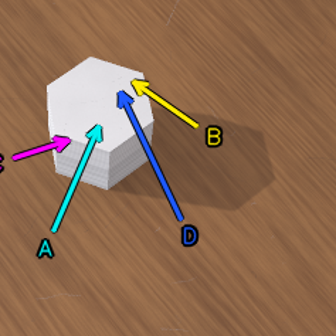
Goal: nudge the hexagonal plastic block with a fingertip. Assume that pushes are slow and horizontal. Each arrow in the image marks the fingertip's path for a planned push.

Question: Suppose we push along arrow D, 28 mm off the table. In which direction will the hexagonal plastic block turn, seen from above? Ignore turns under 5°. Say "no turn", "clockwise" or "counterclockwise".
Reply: counterclockwise
